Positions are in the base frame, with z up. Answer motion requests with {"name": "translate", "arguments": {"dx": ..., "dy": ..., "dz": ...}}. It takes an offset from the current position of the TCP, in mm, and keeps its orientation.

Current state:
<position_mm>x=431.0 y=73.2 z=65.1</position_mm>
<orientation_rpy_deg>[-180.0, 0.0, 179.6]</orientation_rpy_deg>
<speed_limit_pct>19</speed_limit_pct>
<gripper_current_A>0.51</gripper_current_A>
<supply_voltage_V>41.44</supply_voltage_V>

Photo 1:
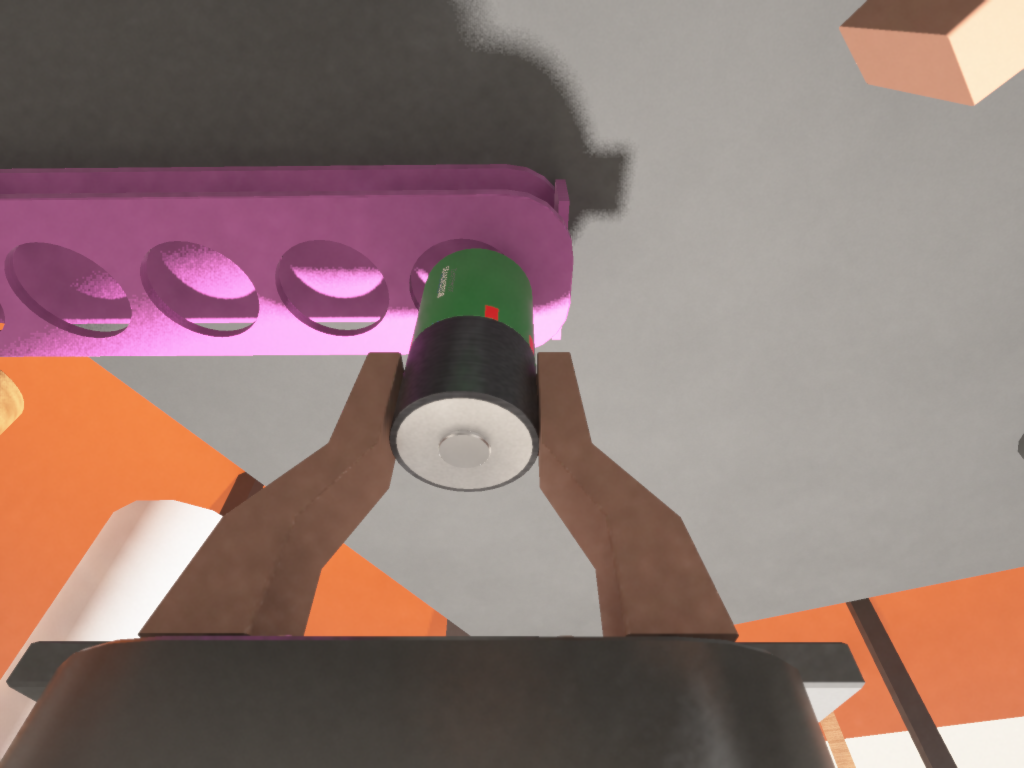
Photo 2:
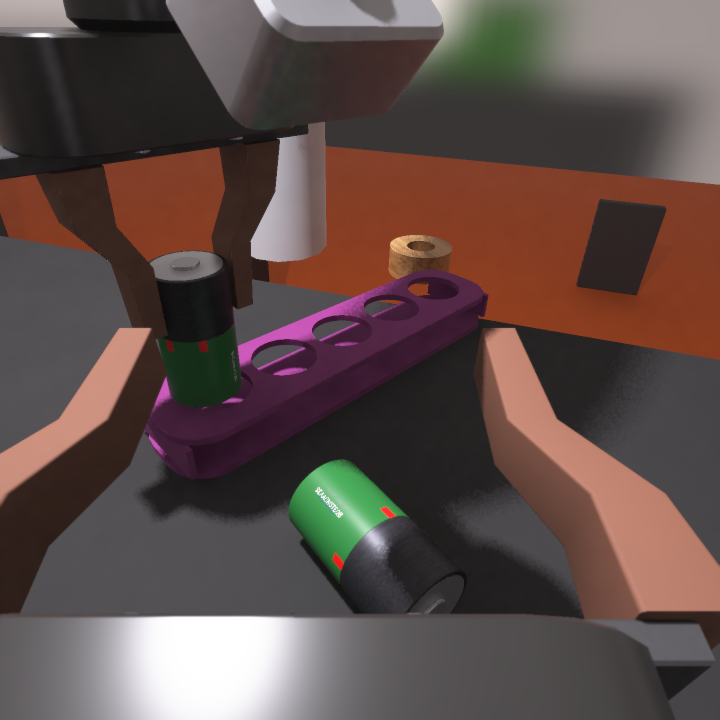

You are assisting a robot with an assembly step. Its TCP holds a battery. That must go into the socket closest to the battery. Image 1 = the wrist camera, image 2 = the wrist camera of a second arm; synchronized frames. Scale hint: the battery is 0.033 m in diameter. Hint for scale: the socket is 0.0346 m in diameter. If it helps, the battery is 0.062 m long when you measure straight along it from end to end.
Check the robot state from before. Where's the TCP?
x=431.0 y=73.2 z=65.1

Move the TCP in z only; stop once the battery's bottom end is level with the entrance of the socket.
{"name": "translate", "arguments": {"dx": 0.0, "dy": 0.0, "dz": -3.1}}

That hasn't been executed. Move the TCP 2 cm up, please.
{"name": "translate", "arguments": {"dx": 0.0, "dy": 0.0, "dz": 20.0}}
